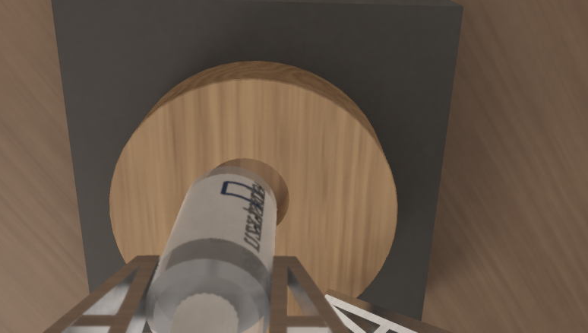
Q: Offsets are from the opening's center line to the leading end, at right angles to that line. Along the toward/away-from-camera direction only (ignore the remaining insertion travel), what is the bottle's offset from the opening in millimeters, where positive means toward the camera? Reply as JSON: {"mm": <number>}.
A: {"mm": 23.0}
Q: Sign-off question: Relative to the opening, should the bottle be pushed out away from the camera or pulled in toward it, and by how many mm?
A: Out away from the camera, 23.0 mm
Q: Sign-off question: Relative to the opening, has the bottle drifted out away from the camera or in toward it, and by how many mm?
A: In toward the camera, 23.0 mm
